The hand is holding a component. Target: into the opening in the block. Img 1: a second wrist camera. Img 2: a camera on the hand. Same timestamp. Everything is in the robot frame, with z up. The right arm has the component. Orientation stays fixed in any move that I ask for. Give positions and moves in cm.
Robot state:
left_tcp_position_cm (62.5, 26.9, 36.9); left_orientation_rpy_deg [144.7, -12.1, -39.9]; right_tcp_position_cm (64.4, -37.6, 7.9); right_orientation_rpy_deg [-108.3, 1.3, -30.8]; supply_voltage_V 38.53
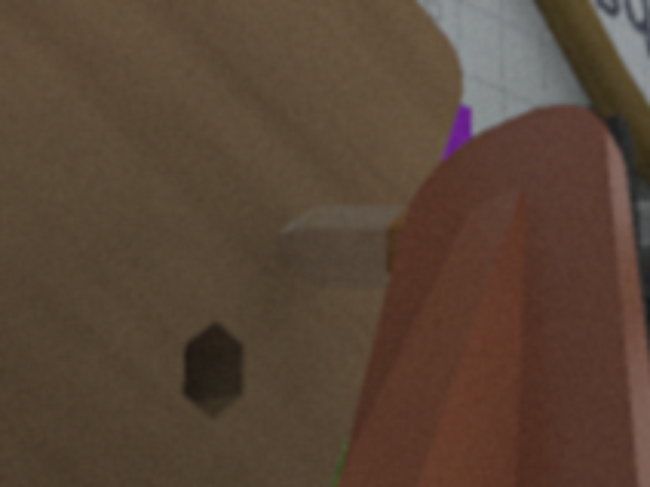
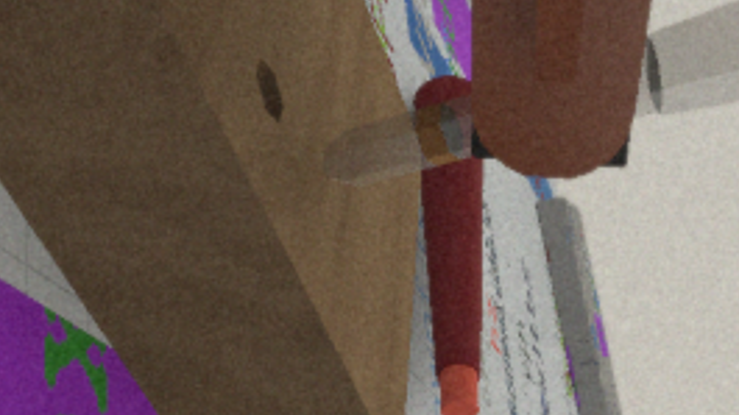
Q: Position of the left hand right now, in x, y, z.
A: (62.5, 26.9, 36.9)
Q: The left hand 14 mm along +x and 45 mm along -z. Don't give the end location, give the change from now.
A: (1.4, 0.0, -4.5)
